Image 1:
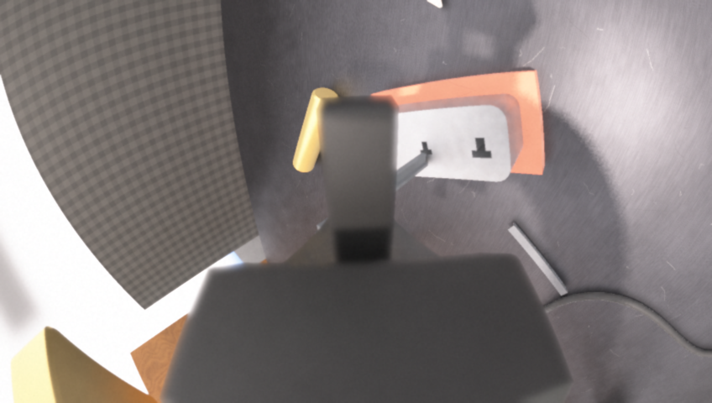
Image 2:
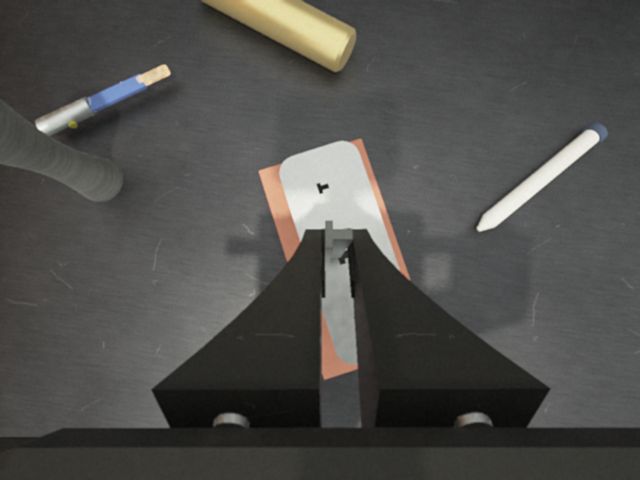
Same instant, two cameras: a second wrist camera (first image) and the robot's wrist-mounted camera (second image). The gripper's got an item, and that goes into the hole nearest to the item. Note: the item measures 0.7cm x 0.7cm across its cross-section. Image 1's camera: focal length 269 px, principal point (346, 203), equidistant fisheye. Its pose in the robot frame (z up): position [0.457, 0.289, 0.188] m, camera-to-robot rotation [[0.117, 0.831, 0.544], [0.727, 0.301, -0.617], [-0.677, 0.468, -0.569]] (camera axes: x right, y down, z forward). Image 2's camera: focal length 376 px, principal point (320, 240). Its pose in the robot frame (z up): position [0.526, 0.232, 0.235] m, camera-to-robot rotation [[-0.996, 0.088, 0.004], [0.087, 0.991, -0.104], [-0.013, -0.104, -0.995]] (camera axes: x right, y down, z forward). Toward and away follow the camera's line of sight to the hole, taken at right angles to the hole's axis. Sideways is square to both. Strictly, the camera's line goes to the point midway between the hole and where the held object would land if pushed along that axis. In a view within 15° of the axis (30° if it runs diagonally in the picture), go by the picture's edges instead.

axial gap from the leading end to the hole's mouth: 1.4 mm
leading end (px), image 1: (423, 158)
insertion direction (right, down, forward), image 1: [0.68, -0.47, 0.57]
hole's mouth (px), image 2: (345, 254)
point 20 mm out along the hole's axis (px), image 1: (407, 160)
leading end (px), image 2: (332, 254)
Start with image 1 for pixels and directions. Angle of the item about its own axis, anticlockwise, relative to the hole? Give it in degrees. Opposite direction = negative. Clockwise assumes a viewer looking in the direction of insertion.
-18
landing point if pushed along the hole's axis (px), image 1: (424, 157)
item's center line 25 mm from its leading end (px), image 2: (333, 250)
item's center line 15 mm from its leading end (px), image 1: (410, 168)
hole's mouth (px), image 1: (425, 147)
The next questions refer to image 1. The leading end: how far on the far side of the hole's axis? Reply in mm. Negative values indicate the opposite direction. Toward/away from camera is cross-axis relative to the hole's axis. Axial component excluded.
+4.3
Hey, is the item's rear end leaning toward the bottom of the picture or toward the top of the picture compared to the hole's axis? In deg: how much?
0 deg
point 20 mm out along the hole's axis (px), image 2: (348, 251)
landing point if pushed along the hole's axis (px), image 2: (332, 255)
